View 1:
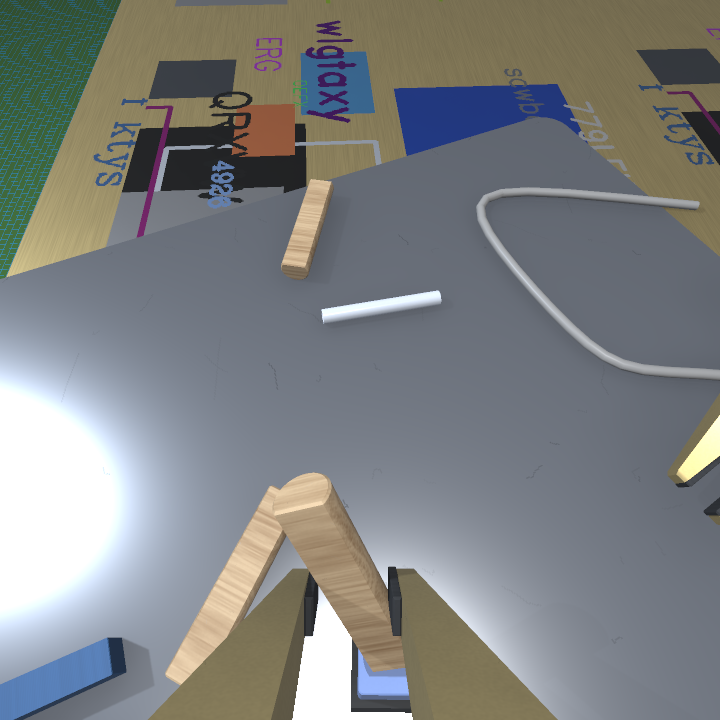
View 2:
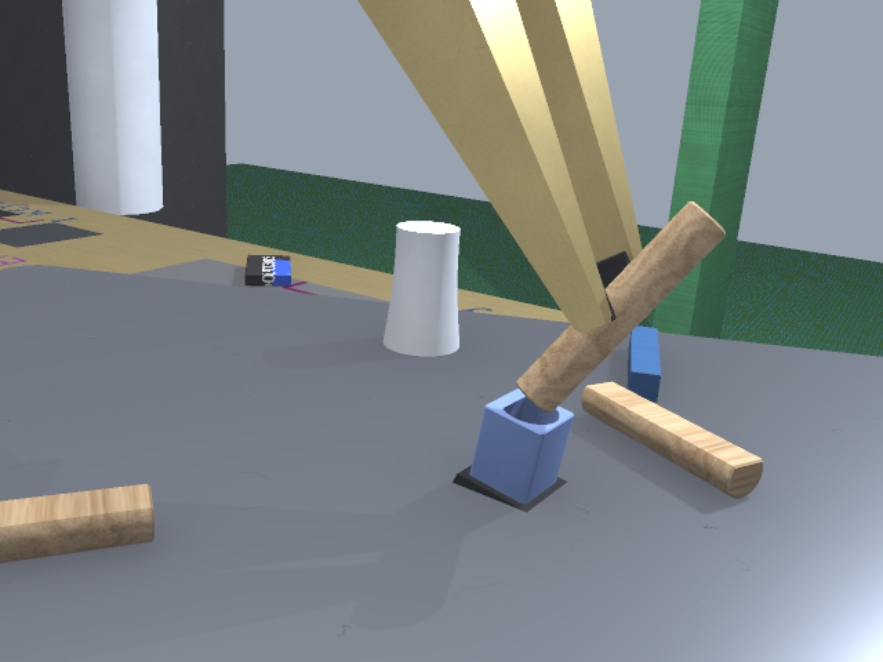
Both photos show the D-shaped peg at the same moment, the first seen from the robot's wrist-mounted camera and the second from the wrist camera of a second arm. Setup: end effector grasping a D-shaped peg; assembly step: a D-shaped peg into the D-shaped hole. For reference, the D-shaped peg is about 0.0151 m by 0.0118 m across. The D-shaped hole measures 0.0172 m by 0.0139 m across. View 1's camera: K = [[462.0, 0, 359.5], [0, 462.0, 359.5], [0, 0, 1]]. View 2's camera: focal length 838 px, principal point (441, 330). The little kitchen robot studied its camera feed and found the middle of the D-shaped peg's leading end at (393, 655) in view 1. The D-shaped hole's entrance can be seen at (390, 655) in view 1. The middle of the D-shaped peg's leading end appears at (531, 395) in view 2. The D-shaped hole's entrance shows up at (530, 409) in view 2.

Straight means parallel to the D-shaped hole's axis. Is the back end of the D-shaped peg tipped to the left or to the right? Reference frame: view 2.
right
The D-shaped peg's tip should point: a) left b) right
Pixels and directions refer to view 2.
b
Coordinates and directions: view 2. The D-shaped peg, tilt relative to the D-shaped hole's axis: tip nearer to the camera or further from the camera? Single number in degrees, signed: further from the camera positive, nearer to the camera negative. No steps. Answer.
-11.7
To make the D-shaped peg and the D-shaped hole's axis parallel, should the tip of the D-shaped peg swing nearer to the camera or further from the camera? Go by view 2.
Further
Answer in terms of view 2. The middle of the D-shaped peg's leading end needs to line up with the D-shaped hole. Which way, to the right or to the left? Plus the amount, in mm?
1 mm right
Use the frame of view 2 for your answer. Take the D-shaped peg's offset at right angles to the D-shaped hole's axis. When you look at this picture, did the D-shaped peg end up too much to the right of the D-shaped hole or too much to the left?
left
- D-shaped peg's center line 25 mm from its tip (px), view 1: (364, 605)
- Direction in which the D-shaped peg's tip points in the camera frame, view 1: [0.35, 0.83, 0.44]
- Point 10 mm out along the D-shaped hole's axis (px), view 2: (538, 378)
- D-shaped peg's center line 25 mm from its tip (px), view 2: (592, 332)
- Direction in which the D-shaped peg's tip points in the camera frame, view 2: [-0.66, 0.72, 0.22]
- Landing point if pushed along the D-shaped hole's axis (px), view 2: (528, 409)
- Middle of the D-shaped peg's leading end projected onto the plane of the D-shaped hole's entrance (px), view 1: (392, 657)
